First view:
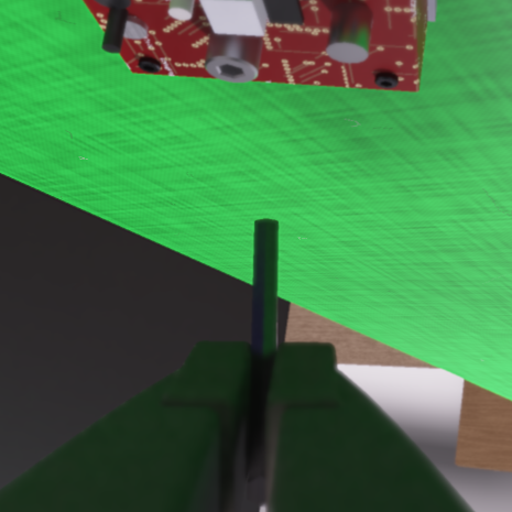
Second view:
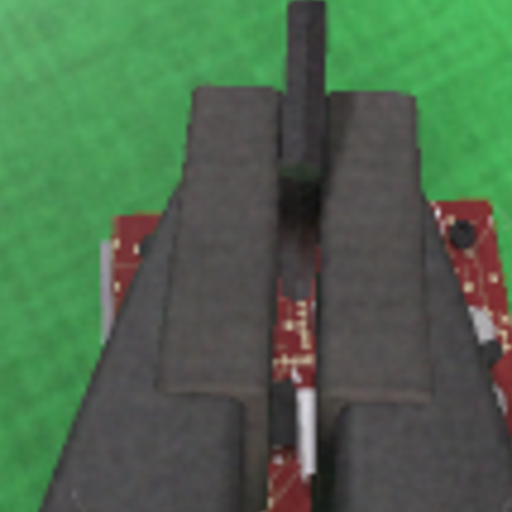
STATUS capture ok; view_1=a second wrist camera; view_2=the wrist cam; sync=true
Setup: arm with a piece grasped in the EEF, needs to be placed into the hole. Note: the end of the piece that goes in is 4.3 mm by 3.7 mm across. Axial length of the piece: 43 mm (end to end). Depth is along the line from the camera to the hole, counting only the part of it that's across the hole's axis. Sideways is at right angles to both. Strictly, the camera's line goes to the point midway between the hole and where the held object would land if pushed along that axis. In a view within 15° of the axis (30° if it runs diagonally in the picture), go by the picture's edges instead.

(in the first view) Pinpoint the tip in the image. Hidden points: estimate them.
(266, 221)
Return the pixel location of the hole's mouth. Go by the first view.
(230, 71)
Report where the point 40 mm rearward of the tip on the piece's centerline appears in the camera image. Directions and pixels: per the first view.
(261, 487)
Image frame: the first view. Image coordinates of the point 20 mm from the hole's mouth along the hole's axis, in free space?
(211, 183)
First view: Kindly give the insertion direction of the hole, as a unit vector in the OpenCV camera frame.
[0.14, -0.97, 0.22]
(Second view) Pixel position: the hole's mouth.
(348, 305)
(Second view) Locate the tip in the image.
(297, 285)
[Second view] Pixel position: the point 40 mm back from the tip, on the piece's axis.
(302, 151)
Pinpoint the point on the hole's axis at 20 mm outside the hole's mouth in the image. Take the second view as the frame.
(376, 257)
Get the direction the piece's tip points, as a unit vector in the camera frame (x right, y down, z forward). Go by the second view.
[-0.02, 0.52, 0.85]
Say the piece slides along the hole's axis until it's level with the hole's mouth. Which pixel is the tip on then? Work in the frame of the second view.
(268, 348)
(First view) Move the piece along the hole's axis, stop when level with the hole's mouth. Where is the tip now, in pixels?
(291, 61)
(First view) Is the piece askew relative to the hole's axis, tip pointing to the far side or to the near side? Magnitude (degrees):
Far side, 2°
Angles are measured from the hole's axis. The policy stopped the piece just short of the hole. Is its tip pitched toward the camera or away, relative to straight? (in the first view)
Its tip is pitched away from the camera.
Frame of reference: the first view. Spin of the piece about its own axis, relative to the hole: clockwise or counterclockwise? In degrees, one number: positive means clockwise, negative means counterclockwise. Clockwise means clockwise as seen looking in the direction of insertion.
8
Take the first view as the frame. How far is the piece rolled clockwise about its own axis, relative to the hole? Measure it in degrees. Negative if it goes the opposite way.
8
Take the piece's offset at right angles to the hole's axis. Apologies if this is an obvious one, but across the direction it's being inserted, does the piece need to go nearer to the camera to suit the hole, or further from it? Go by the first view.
further
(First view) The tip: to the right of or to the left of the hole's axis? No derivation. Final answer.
Right
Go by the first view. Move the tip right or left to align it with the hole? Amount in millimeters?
Left, 10 mm
